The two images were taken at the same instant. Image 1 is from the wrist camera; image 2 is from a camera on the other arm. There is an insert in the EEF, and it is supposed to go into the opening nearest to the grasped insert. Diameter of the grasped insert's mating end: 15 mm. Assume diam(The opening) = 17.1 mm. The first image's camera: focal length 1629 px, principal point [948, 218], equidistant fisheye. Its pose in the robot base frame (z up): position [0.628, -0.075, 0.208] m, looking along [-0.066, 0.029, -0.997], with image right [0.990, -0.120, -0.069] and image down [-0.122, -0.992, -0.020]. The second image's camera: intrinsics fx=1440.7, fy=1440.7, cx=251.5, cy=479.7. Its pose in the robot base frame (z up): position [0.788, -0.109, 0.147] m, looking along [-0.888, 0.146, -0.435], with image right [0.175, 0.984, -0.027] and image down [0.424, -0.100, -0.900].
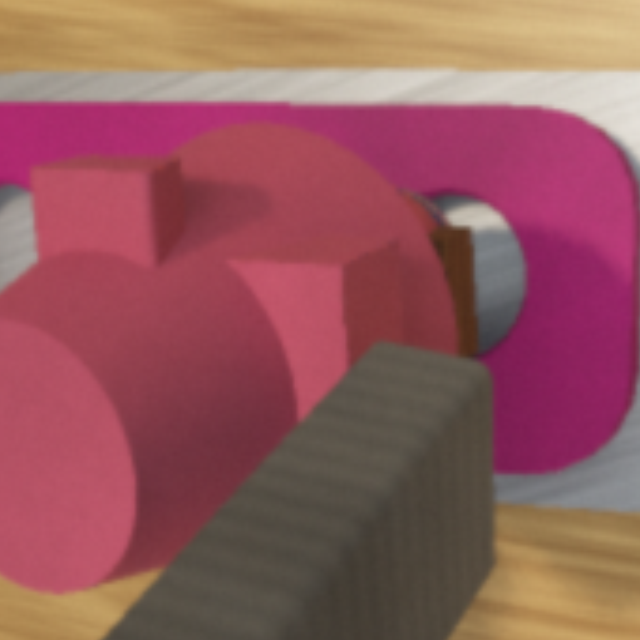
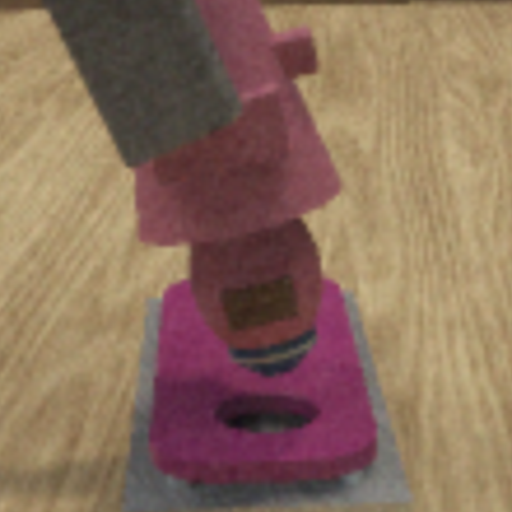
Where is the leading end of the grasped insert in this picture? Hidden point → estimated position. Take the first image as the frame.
[411, 256]

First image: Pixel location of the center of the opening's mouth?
[446, 277]

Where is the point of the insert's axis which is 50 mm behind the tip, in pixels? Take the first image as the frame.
[125, 404]

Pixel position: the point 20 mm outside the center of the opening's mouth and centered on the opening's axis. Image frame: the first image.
[366, 280]

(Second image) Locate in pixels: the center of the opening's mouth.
[267, 411]

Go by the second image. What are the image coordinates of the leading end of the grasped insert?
[279, 368]

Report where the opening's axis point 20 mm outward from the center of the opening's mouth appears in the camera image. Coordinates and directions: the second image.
[264, 298]

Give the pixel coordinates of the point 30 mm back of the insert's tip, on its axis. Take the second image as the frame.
[236, 195]

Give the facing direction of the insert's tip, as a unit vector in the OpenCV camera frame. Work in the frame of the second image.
[0.24, 0.89, 0.39]

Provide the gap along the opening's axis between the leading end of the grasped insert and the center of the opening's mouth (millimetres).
7 mm

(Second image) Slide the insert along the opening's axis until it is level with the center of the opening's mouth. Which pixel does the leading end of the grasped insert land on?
[279, 408]

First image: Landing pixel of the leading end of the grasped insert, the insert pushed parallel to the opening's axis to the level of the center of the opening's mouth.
[438, 256]

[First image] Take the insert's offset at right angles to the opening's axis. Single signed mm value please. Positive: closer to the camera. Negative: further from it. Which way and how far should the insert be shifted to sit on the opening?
1

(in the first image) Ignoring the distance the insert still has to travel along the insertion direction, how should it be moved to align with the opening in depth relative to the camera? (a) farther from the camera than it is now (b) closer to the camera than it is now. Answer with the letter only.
b

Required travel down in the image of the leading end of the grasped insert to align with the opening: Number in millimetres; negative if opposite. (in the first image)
2

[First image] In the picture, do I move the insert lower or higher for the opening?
Move it lower in the picture.

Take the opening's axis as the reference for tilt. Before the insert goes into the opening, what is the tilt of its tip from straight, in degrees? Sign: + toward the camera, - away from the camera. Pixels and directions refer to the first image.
+3.0°

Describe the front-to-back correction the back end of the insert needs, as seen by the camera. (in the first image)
Leaning toward the camera

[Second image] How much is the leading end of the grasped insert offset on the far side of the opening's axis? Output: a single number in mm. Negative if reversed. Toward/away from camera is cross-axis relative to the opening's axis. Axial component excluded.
1

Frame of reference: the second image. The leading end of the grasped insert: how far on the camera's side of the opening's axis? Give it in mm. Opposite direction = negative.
-1
